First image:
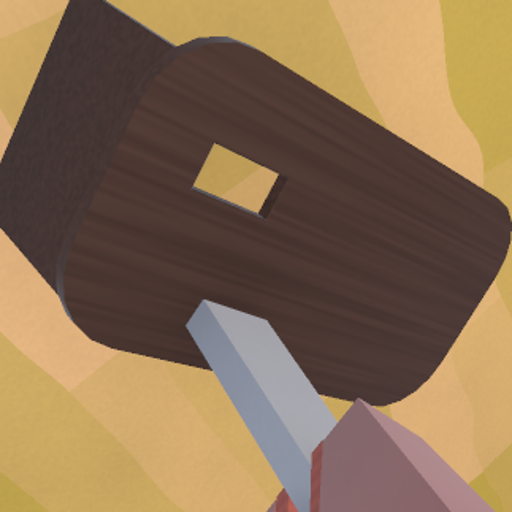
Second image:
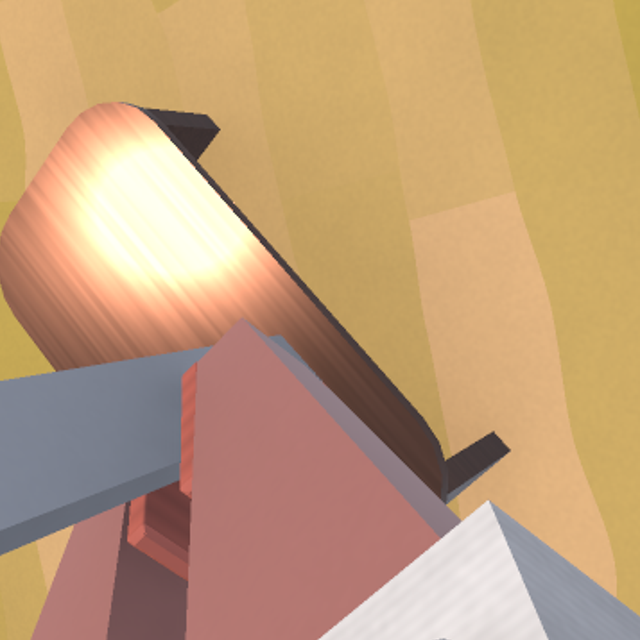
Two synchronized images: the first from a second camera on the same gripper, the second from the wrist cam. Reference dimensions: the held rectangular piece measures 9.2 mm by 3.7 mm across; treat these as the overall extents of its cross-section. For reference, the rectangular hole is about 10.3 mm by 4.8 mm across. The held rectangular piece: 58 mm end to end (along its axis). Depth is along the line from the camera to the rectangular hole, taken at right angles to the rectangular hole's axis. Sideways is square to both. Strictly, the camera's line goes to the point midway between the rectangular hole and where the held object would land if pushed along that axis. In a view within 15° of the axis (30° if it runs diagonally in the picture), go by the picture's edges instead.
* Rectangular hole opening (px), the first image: [242, 184]
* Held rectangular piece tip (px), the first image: [227, 322]
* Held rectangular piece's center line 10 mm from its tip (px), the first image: [265, 381]
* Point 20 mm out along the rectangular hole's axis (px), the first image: [363, 277]
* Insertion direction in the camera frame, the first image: [-0.58, -0.57, 0.59]
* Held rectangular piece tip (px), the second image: [297, 378]
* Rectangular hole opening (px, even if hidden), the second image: [257, 500]
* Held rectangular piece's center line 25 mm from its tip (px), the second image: [194, 408]
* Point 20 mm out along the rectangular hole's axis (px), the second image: [149, 554]
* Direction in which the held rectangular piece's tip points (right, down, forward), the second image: [0.44, -0.07, 0.90]
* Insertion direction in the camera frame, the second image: [0.57, -0.13, 0.81]
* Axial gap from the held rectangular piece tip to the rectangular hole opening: 1.1 mm
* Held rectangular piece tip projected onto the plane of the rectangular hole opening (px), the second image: [302, 376]
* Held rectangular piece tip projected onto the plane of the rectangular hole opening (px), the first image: [221, 317]
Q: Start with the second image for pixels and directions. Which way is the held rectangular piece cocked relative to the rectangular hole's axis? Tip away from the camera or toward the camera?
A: Away
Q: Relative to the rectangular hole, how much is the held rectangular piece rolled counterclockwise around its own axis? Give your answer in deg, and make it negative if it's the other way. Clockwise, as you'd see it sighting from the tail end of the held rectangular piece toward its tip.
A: 0
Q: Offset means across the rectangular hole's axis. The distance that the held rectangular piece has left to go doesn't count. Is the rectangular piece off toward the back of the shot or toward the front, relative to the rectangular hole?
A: Toward the front
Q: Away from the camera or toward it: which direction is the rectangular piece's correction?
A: Away from the camera.
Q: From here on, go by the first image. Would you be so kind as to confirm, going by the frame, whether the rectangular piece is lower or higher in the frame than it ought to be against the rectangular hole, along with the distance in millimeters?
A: Lower, 12.0 mm
